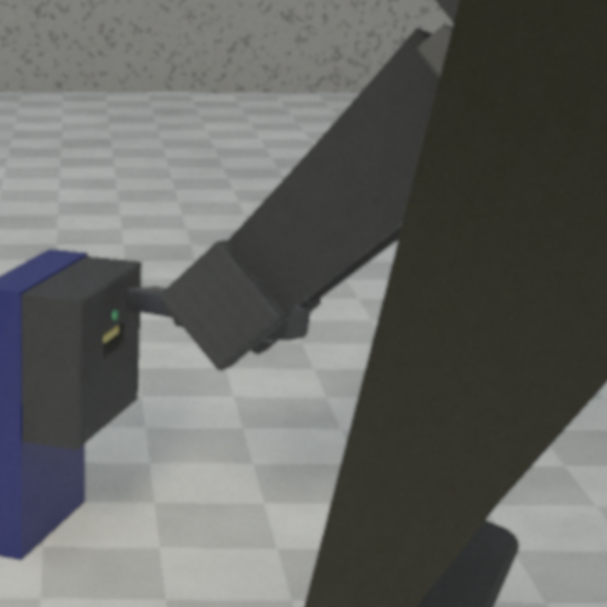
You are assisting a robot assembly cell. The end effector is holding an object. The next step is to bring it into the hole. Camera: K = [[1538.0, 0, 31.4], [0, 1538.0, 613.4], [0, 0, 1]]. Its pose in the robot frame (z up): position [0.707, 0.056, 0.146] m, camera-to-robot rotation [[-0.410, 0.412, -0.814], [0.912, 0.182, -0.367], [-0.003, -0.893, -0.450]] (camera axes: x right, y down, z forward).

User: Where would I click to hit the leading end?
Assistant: [140, 297]

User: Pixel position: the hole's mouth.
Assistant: [113, 339]

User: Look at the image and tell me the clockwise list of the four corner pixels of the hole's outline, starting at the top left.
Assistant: [103, 335], [124, 320], [124, 343], [102, 359]

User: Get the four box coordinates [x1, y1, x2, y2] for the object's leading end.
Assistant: [124, 285, 155, 310]

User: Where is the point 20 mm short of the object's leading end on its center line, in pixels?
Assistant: [222, 312]

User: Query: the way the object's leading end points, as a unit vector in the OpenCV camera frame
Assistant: [-0.82, -0.26, 0.52]

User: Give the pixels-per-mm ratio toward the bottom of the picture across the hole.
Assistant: 4.6

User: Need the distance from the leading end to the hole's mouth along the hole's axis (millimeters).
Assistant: 5.9 mm

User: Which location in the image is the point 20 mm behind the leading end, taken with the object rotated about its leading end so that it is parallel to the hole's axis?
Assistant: [229, 307]

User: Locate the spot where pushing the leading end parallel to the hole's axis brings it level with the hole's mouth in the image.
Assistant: [115, 294]

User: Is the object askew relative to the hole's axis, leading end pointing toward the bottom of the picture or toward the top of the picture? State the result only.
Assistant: Up

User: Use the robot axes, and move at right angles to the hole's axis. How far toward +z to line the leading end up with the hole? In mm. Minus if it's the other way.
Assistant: -10.0

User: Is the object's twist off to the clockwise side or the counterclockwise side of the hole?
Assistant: clockwise

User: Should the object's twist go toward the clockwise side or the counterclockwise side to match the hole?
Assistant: counterclockwise

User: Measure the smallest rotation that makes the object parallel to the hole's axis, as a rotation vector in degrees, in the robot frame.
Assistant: [0, 0, 11]

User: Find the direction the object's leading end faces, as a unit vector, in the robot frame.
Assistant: [-0.19, -0.98, 0.00]

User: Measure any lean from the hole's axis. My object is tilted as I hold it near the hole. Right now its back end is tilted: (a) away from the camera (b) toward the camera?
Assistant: b

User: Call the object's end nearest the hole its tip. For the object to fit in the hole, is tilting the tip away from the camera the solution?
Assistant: No

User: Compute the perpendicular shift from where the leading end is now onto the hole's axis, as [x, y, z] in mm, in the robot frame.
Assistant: [0.1, 0.0, -10.0]
